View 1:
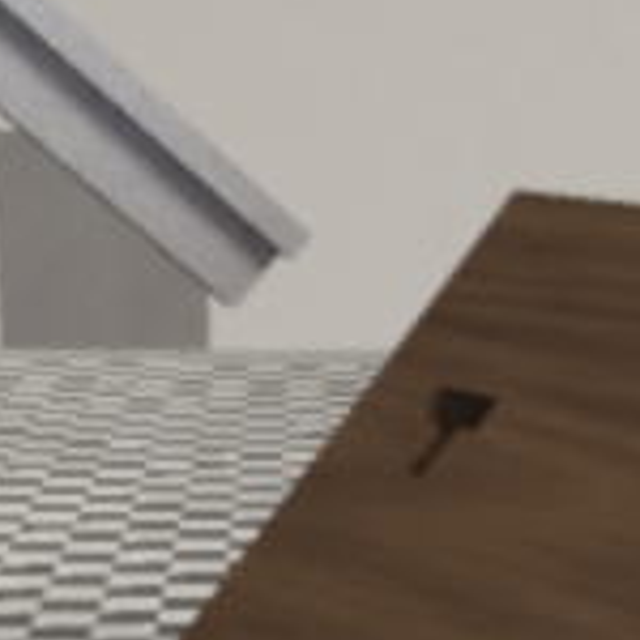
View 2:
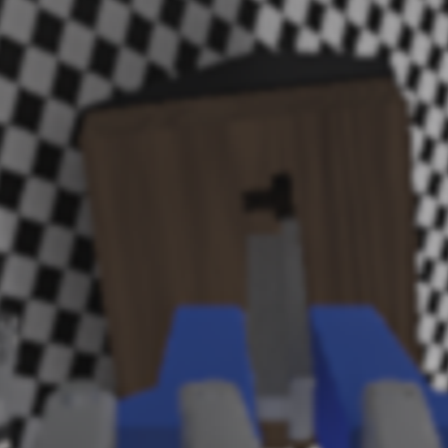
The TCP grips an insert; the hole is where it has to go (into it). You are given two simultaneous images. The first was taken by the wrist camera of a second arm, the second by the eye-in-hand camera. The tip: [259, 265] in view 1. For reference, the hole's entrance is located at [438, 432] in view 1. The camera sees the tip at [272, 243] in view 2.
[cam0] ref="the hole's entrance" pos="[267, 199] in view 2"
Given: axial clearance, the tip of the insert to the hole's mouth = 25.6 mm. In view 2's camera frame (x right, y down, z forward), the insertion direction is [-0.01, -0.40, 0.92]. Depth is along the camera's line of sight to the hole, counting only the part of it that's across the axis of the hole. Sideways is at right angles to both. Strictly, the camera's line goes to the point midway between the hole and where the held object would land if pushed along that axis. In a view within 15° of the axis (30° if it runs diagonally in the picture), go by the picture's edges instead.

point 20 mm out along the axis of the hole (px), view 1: [302, 297]
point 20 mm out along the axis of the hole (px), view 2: [275, 230]
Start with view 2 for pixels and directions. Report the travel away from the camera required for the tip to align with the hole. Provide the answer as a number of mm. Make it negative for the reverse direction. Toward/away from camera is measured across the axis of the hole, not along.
-0.5
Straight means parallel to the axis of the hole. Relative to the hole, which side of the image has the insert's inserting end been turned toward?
Right
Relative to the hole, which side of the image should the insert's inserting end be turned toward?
Left
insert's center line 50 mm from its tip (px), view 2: [276, 354]
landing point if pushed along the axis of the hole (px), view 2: [263, 202]
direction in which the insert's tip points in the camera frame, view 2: [0.05, -0.41, 0.91]
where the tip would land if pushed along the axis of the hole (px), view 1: [436, 442]
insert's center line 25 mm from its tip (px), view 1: [48, 81]
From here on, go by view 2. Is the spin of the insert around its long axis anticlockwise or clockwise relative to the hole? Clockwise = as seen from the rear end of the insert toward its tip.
clockwise
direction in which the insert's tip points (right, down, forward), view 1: [0.55, 0.50, 0.67]
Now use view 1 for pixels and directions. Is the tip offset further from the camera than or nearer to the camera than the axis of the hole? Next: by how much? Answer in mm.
nearer, 0.9 mm
